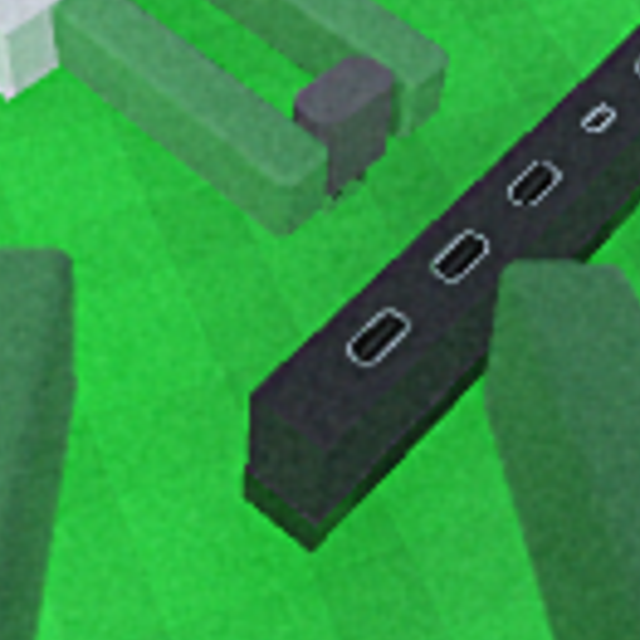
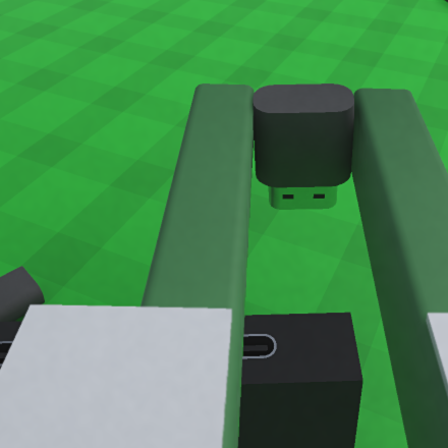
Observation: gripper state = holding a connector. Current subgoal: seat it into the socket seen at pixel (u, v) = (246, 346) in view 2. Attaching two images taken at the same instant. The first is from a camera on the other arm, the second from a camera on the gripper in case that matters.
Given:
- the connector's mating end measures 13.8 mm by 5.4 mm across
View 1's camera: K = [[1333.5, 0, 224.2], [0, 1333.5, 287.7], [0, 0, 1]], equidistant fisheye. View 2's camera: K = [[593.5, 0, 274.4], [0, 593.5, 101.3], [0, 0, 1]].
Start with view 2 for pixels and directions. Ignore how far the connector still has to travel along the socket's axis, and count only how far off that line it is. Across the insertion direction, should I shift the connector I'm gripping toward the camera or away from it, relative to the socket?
I should shift it away from the camera.
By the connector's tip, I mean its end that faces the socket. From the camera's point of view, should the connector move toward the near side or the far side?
Toward the far side.
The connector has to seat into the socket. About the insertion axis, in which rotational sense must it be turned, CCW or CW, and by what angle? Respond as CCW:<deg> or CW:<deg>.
CCW:2
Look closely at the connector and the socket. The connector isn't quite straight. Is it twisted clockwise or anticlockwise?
clockwise
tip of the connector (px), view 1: [335, 191]
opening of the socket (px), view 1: [378, 337]
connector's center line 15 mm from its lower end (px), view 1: [340, 131]
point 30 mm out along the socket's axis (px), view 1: [393, 250]
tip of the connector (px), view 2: [302, 200]
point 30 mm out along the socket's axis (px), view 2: [243, 262]
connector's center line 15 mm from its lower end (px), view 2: [303, 141]
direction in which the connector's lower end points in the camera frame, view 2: [0.02, 0.84, 0.54]
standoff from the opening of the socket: 53.3 mm
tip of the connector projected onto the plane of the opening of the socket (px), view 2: [296, 367]
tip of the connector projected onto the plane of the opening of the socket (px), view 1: [316, 356]
